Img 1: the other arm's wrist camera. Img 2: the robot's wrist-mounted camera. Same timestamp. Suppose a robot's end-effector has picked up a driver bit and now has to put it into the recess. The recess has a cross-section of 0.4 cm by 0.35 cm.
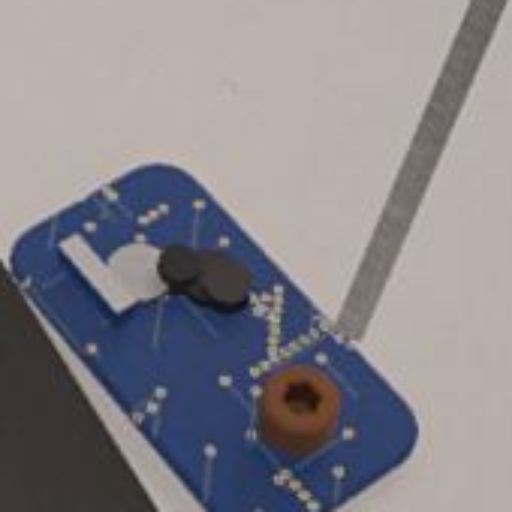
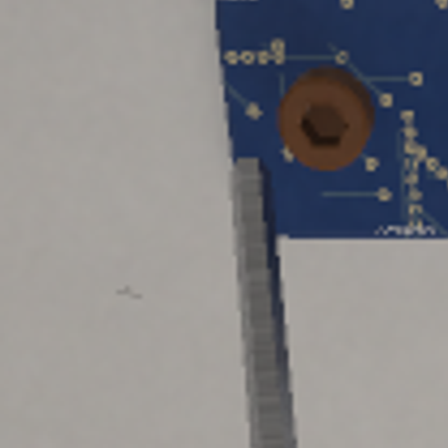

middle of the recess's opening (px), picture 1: [302, 397]
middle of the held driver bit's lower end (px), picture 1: [348, 332]
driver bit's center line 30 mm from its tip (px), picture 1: [467, 51]
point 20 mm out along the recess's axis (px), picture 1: [331, 287]
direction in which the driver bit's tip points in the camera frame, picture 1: [-0.25, 0.85, 0.45]
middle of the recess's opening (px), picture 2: [322, 125]
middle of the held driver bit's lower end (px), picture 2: [250, 170]
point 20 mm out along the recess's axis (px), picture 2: [284, 183]
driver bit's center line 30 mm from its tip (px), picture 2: [273, 439]
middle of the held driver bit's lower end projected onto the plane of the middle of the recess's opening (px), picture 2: [284, 123]
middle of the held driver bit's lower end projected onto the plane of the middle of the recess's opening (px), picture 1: [322, 422]
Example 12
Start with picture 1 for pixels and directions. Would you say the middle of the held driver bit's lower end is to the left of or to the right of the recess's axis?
right
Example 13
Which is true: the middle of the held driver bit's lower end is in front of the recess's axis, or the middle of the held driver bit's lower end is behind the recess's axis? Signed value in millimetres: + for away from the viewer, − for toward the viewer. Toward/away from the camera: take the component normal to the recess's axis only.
-2.0
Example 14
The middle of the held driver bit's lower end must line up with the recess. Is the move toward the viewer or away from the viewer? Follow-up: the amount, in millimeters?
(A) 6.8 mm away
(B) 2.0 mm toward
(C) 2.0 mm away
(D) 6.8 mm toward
C
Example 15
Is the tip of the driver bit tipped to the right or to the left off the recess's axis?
left
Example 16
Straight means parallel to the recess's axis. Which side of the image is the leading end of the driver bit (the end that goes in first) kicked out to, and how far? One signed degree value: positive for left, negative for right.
6°
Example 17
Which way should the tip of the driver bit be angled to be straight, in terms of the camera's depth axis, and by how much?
Away from the camera, 26°
